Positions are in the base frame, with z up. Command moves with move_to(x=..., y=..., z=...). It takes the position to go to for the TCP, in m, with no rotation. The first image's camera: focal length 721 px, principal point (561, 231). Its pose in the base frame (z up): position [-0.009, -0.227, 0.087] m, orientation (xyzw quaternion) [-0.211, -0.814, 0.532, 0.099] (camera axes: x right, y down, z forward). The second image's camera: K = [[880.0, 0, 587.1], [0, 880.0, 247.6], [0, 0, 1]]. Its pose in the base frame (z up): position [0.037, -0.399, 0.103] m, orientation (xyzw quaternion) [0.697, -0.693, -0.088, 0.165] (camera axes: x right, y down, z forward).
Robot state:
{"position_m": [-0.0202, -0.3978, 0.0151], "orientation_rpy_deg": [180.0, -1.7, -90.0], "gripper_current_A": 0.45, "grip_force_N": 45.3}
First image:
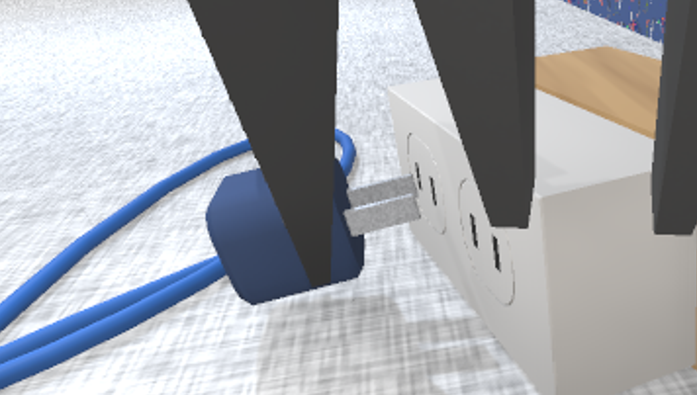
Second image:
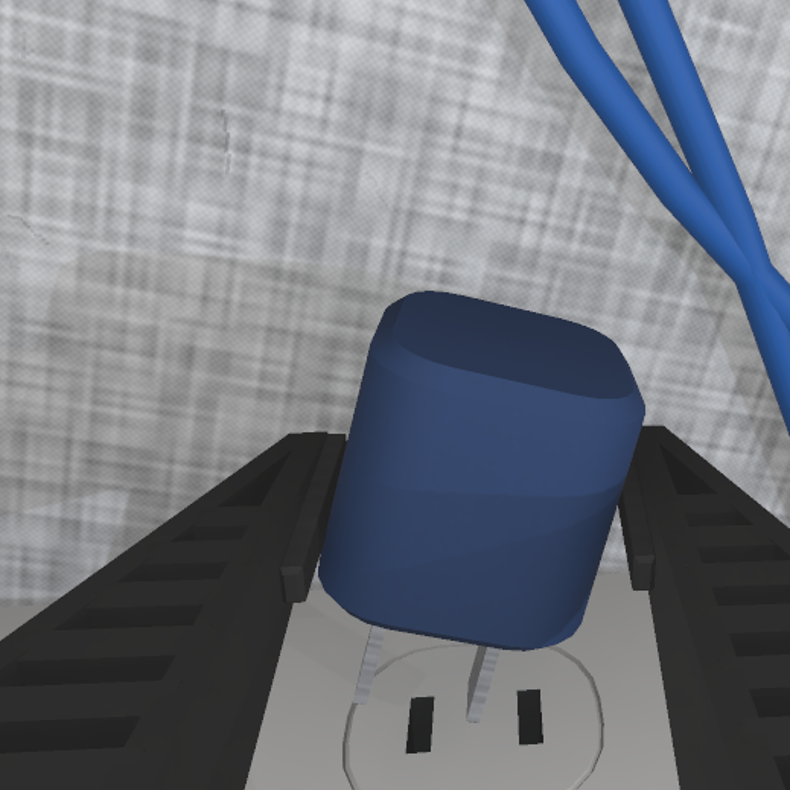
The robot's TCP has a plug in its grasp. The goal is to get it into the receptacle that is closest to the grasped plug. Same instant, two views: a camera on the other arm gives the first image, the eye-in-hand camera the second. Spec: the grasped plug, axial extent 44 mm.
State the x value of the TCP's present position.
-0.0202

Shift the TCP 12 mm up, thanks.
move_to(x=-0.0202, y=-0.3978, z=0.0271)

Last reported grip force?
45.3 N

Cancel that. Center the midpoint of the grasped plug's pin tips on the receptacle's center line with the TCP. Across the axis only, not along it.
move_to(x=-0.0202, y=-0.4042, z=0.0152)
